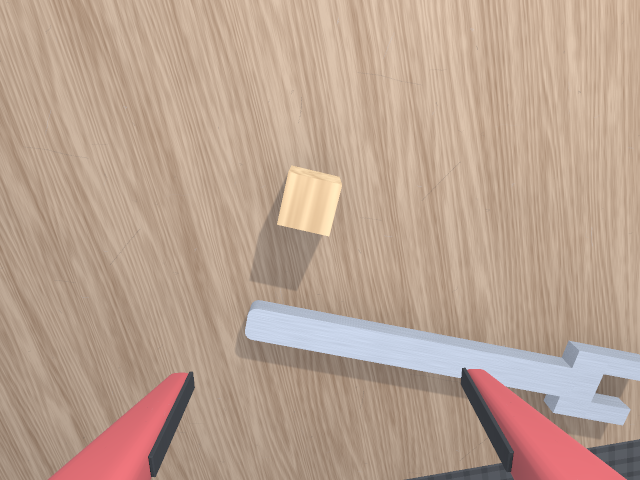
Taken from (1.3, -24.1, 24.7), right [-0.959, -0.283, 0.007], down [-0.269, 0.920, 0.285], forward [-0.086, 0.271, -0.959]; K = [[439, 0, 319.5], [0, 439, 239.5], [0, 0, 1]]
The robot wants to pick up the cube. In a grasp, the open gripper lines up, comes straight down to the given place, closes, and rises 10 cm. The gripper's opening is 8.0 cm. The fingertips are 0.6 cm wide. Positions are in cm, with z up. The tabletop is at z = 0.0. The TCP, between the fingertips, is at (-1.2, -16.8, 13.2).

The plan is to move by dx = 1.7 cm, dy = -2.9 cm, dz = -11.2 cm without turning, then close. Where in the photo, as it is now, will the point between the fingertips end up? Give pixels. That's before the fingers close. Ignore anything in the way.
(306, 198)

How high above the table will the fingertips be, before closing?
2.1 cm

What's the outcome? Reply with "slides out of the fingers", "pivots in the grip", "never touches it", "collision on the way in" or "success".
success

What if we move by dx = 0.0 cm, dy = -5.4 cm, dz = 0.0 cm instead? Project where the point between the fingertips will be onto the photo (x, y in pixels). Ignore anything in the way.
(386, 208)

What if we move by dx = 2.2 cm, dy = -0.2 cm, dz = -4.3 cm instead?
(272, 295)

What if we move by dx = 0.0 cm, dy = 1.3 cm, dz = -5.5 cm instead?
(315, 327)

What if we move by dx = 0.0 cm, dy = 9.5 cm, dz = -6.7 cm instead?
(270, 456)
